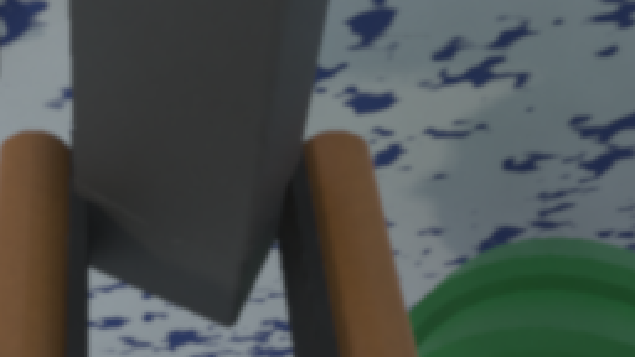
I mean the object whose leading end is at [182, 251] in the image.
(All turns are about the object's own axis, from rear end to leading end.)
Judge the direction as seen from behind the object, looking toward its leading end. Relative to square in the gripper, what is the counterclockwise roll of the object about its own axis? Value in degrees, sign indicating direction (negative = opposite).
-28
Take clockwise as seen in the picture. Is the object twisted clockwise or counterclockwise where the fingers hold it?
clockwise
